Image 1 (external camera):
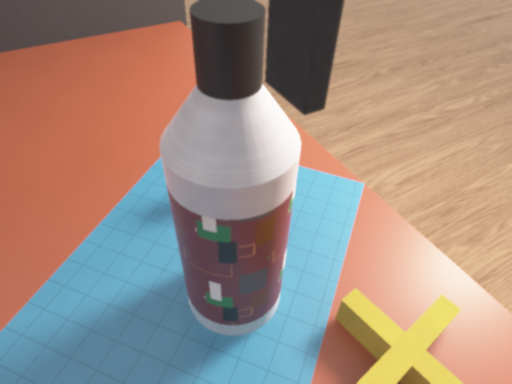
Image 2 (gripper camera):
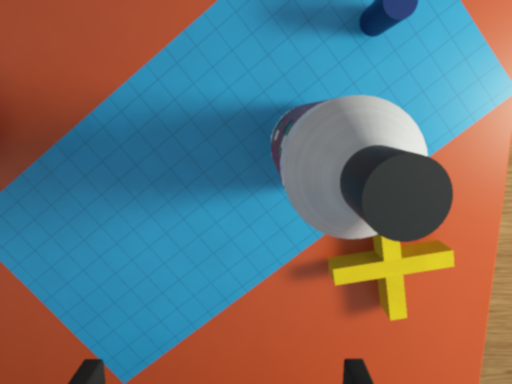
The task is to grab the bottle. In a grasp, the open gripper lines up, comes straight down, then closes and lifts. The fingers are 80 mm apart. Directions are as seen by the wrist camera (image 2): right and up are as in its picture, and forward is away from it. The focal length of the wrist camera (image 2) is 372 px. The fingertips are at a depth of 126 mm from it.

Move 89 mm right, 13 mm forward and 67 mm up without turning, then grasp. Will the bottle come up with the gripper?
No.

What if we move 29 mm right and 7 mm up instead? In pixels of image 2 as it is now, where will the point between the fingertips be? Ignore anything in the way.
(309, 360)

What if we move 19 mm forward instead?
(228, 356)

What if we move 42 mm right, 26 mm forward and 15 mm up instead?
(332, 311)

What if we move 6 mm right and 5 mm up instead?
(242, 365)
